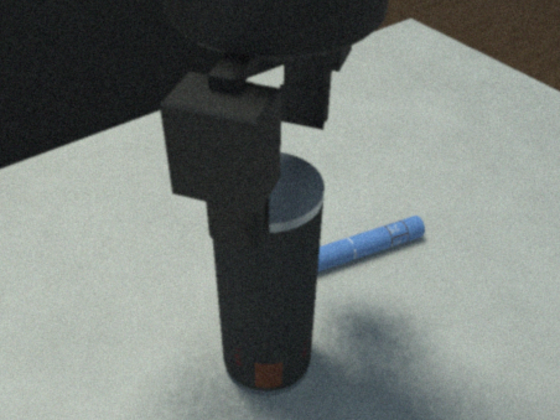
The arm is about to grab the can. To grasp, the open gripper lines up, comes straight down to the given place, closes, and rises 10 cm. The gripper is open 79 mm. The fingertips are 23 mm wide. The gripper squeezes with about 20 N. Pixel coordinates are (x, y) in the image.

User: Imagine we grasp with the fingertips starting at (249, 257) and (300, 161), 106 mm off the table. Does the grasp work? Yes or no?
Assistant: No
